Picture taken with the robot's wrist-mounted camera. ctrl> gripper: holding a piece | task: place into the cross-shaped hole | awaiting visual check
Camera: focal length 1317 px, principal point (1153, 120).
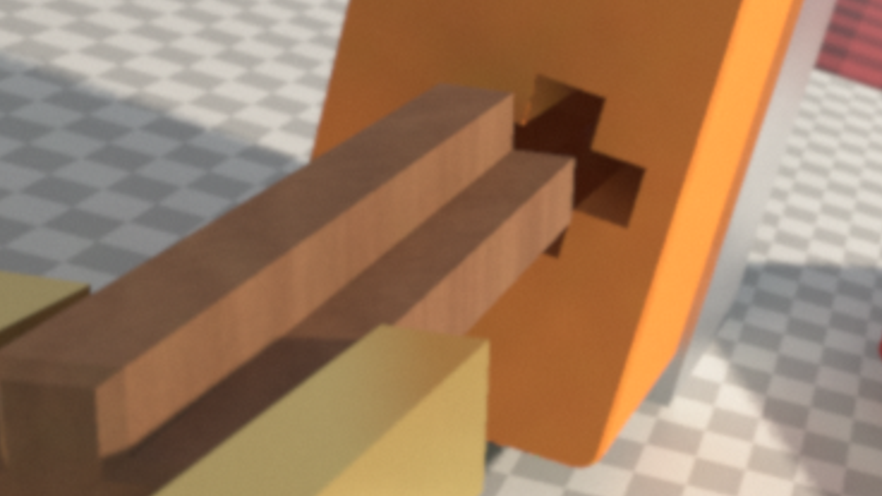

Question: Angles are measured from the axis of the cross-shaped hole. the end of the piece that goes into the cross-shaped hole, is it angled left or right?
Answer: left
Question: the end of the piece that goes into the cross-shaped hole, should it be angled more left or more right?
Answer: right
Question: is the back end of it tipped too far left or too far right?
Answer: right
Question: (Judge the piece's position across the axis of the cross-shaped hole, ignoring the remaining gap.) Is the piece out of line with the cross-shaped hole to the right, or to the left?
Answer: left
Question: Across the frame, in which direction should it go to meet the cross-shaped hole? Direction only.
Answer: right
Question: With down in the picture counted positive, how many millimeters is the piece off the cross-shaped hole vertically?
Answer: -1.9 mm
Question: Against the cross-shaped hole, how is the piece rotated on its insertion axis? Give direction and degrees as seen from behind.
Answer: Anticlockwise 12.2°
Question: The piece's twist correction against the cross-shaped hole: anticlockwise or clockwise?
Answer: The twist correction is clockwise.
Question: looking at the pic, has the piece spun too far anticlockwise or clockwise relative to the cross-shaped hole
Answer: anticlockwise
